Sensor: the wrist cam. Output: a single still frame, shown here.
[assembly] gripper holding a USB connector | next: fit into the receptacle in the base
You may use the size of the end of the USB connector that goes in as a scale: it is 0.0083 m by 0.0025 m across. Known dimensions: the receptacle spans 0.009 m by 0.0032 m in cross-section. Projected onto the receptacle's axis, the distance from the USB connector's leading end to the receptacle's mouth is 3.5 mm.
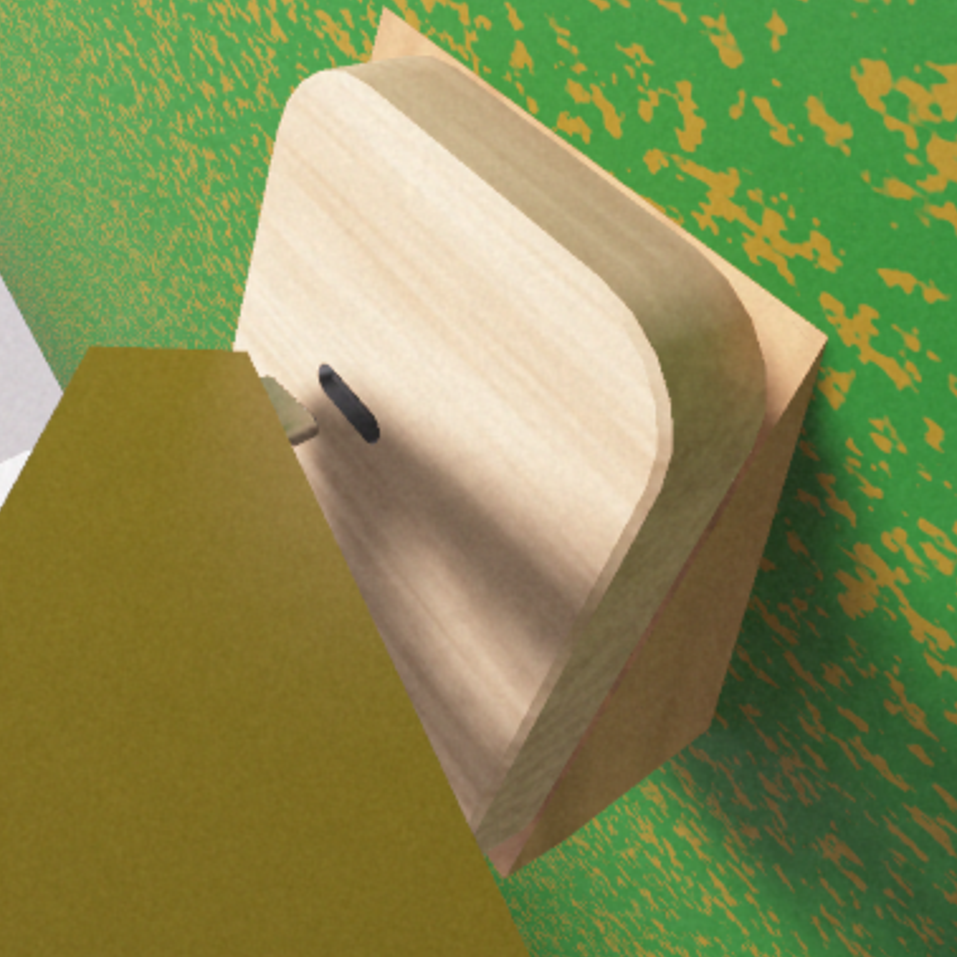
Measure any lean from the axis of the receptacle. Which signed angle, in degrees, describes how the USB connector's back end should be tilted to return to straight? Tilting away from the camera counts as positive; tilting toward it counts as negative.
-9°
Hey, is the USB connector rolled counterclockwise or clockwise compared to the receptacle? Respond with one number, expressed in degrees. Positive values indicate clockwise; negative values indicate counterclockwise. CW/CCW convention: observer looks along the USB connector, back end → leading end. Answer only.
-12
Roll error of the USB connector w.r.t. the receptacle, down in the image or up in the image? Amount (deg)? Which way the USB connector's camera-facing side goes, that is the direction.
up, 12 deg
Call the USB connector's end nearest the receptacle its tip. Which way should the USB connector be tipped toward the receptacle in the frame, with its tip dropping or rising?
dropping
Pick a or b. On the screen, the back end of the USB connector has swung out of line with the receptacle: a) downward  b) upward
a
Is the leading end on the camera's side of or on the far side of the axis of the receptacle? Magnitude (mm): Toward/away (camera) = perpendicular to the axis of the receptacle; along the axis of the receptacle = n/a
far side, 3 mm
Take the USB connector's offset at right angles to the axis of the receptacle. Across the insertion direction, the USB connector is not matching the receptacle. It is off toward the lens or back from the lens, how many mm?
Back from the lens, 3 mm.
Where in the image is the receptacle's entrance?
[347, 402]
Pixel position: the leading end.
[293, 403]
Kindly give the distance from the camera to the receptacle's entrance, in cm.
10.3 cm
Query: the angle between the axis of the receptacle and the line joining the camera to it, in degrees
58 deg
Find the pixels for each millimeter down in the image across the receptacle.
11.9
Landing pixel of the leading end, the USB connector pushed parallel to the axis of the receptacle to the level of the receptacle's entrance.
[326, 392]
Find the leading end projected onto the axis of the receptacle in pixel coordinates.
[314, 414]
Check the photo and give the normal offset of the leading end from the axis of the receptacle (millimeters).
3 mm
